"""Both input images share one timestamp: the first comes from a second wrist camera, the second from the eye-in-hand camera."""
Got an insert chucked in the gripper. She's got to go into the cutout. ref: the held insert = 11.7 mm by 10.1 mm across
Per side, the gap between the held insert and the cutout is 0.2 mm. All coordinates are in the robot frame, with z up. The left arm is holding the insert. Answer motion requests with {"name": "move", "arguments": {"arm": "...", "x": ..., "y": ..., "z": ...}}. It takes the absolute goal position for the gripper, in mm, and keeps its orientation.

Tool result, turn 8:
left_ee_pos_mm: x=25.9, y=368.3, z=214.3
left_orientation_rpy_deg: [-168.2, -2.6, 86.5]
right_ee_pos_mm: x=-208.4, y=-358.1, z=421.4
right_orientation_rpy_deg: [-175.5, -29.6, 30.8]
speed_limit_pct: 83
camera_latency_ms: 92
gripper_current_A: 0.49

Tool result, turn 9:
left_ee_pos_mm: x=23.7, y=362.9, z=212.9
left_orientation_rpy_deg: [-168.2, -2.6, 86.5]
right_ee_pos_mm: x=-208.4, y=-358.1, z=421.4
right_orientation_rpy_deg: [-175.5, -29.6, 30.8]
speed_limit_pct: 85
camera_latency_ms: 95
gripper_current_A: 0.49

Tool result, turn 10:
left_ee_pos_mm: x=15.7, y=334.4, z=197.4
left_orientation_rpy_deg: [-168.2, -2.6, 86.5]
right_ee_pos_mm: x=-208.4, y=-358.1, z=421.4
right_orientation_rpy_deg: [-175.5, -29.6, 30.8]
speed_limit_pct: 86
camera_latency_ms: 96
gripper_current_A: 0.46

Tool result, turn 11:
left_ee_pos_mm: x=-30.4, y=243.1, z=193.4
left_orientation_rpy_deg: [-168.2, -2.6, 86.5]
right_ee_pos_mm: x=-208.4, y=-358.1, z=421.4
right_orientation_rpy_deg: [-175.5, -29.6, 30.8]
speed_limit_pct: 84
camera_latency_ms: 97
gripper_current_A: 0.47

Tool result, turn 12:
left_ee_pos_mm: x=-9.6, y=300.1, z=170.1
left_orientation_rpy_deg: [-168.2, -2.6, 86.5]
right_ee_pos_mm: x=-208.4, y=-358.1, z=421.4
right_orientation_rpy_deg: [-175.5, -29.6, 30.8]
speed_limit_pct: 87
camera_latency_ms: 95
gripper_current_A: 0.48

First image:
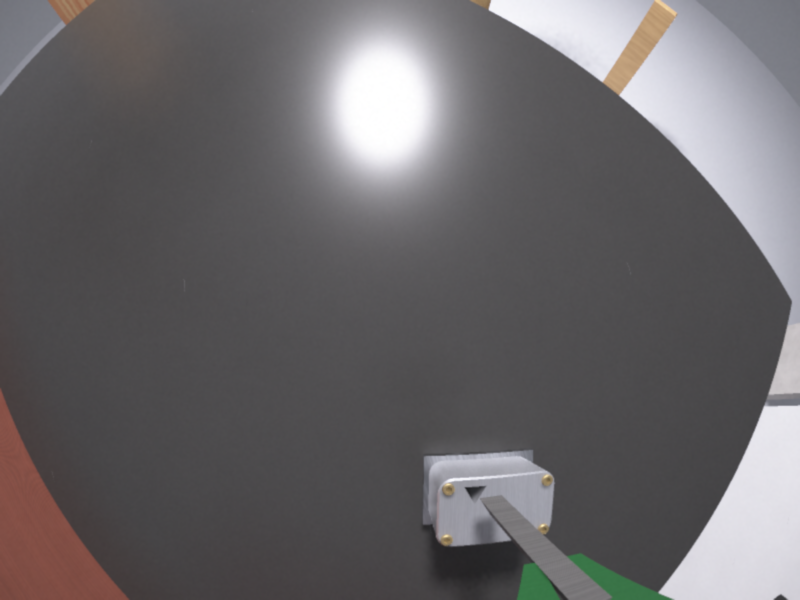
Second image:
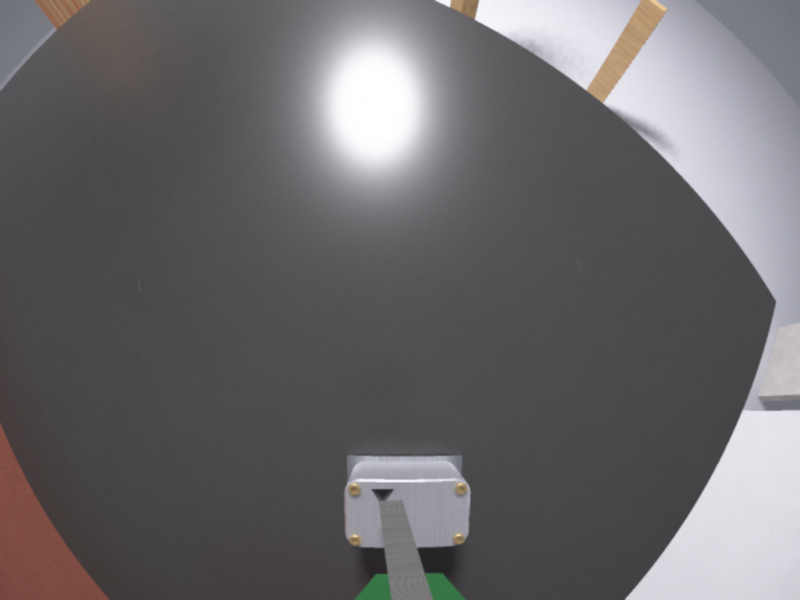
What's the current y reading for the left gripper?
300.1 mm
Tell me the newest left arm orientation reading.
[-168.2, -2.6, 86.5]
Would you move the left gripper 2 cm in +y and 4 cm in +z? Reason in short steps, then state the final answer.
Now at x=-9.6, y=300.1, z=170.1
Move by x=0.0, y=20.0, z=40.0
x: -9.6 + 0.0 = -9.6
y: 300.1 + 20.0 = 320.1
z: 170.1 + 40.0 = 210.1
So: {"name": "move", "arguments": {"arm": "left", "x": -9.6, "y": 320.1, "z": 210.1}}
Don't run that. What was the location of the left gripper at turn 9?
x=23.7, y=362.9, z=212.9
